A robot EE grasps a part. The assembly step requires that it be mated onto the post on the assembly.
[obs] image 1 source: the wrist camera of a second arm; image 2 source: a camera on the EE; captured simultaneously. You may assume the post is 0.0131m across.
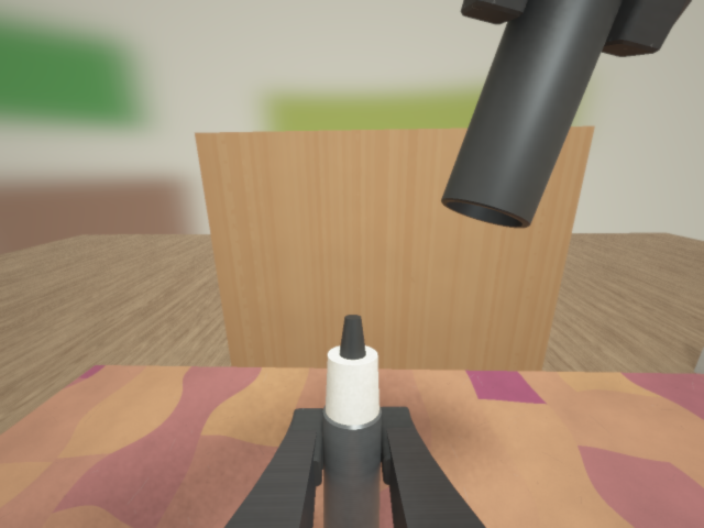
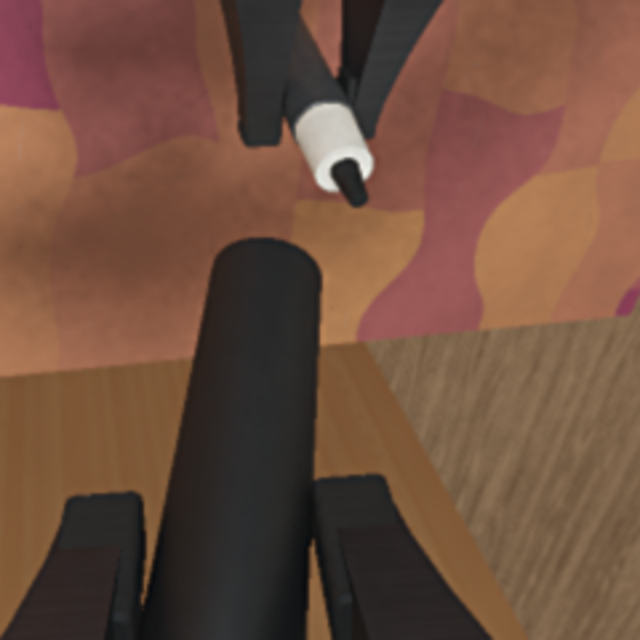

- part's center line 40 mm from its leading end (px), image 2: (232, 552)
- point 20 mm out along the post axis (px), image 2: (397, 281)
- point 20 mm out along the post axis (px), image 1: (353, 231)
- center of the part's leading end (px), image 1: (482, 214)

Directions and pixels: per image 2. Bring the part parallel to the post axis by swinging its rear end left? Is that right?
no
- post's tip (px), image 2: (359, 200)

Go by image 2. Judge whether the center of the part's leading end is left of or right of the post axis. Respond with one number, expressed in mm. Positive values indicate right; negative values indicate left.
-19.2
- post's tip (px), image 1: (352, 316)
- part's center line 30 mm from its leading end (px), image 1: (542, 59)

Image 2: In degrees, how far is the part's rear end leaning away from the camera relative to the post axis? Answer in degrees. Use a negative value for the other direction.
-8

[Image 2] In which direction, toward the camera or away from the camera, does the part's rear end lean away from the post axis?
toward
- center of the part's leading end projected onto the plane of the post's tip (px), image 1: (475, 330)
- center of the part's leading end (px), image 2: (266, 274)

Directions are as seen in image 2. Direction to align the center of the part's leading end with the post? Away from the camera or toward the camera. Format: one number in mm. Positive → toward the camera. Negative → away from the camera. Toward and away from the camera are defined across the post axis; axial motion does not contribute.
-18.5
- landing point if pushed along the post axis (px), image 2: (236, 173)

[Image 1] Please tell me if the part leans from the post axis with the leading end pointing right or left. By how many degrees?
left, 18°
